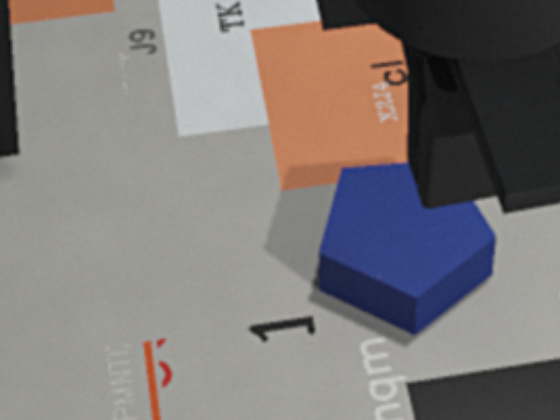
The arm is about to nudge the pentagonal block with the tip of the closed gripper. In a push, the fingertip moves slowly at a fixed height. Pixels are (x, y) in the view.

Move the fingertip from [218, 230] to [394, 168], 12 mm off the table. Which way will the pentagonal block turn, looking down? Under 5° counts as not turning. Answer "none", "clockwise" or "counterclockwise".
clockwise

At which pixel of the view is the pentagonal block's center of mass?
[403, 240]
